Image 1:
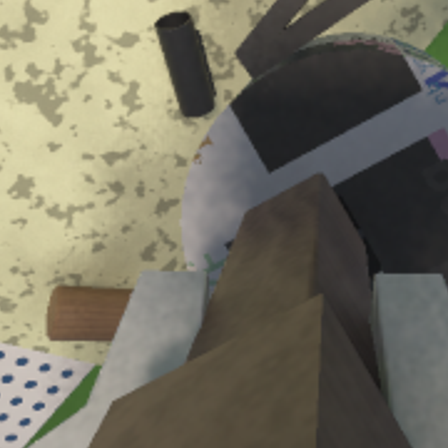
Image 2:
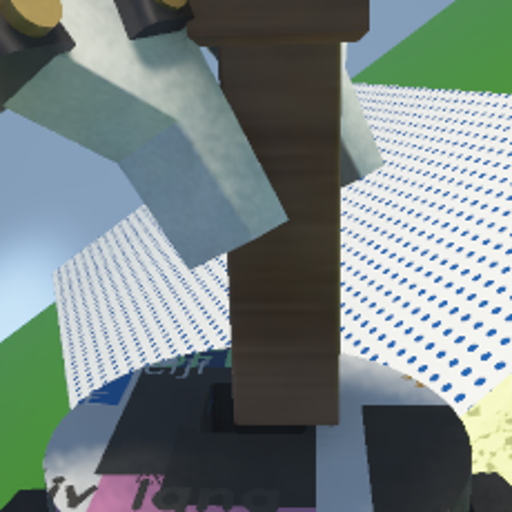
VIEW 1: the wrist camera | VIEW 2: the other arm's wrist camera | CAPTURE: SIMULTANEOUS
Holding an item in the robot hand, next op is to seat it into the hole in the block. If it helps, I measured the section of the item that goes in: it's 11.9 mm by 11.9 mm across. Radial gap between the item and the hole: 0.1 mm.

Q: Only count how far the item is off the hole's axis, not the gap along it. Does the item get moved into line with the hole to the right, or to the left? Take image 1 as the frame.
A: right

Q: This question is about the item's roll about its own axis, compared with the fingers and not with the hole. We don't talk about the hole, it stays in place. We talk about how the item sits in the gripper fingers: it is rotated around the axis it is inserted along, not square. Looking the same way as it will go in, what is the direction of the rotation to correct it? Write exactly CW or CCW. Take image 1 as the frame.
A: CW

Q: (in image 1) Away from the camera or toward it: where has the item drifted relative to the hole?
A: Toward it

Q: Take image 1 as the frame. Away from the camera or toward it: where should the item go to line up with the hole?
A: Away from it
